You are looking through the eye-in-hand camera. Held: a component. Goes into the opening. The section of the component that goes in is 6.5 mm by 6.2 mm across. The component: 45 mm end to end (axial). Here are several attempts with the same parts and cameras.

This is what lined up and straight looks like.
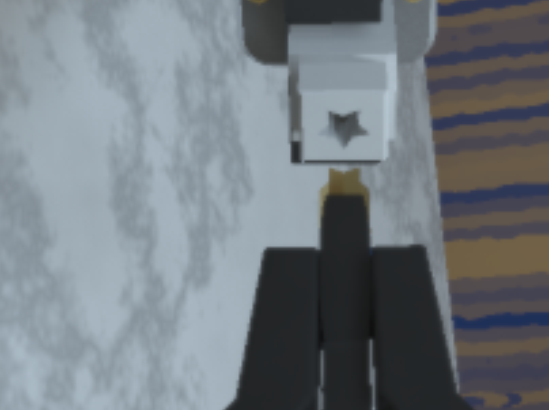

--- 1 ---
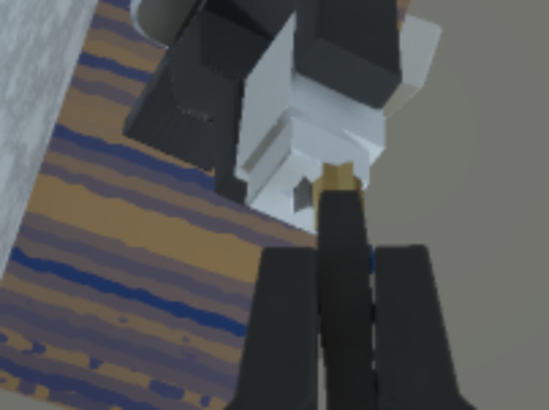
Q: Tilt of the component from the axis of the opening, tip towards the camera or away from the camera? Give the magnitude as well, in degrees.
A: Towards, 2 degrees
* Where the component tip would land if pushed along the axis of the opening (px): x=337, y=162
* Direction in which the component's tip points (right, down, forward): [-0.07, -0.69, 0.72]

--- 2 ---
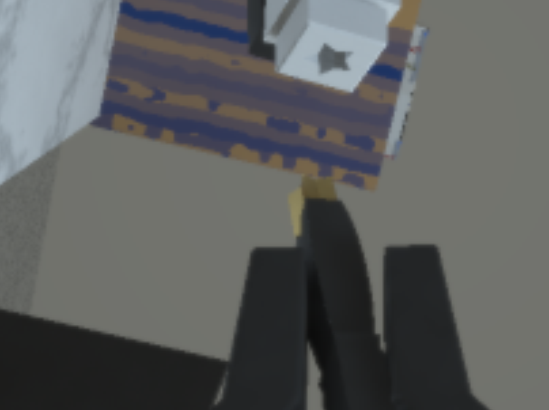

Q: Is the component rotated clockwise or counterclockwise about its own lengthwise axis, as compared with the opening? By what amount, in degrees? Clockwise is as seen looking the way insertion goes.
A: Counterclockwise, 10 degrees

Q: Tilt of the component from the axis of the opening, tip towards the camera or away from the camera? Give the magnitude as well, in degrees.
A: Away, 20 degrees
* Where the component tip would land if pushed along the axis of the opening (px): x=316, y=56
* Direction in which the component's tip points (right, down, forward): [-0.18, -0.57, 0.80]

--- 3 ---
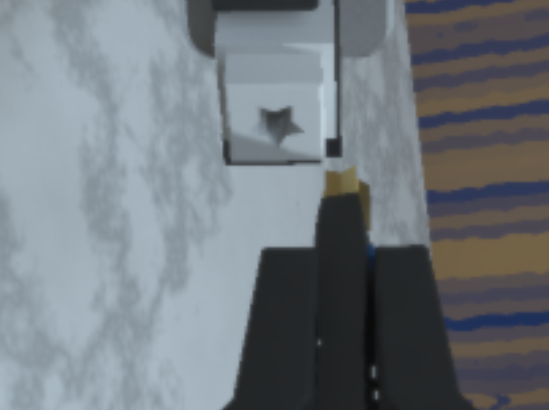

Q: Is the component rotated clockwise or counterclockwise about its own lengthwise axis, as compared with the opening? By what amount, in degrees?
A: Counterclockwise, 10 degrees

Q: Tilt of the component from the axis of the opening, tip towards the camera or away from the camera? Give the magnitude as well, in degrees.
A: 0 degrees
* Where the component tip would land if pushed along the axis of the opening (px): x=344, y=181
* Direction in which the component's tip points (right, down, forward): [-0.03, -0.63, 0.77]

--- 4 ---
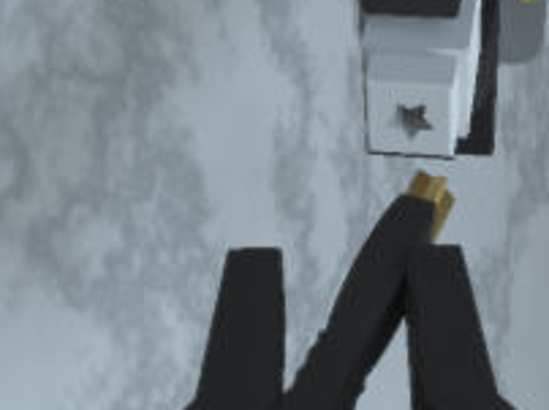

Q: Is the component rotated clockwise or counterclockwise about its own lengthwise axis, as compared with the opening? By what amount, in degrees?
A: Clockwise, 2 degrees

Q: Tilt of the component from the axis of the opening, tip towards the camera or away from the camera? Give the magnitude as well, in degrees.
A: Towards, 2 degrees
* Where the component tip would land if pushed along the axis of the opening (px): x=442, y=126
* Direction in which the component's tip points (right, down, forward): [0.36, -0.60, 0.72]

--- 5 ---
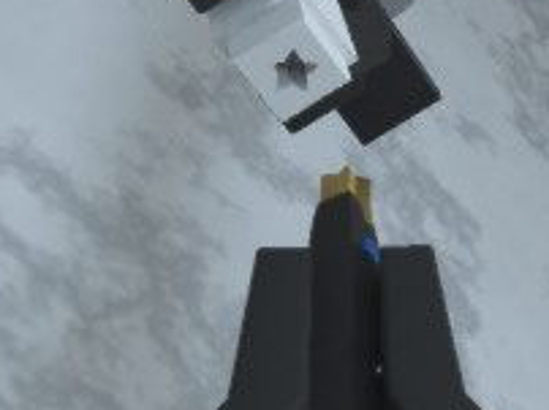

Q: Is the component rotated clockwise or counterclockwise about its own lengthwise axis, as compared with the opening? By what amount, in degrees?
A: Clockwise, 3 degrees

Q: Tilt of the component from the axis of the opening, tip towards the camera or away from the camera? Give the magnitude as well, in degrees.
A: Towards, 4 degrees
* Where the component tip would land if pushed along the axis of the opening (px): x=324, y=111
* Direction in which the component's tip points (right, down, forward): [-0.03, -0.63, 0.77]

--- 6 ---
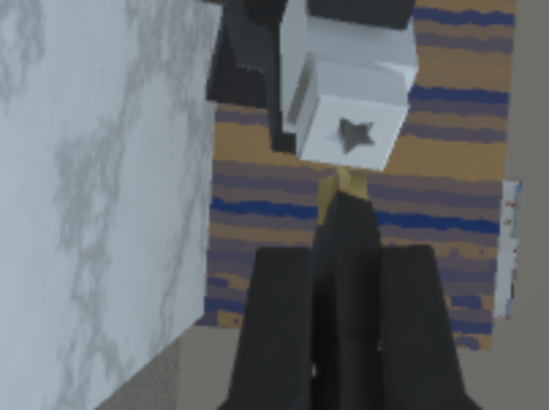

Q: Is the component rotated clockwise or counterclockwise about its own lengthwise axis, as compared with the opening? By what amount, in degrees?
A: Clockwise, 11 degrees

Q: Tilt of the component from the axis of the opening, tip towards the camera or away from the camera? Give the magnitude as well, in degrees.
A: Away, 7 degrees
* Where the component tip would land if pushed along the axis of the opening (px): x=341, y=151
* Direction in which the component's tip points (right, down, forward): [-0.03, -0.63, 0.77]
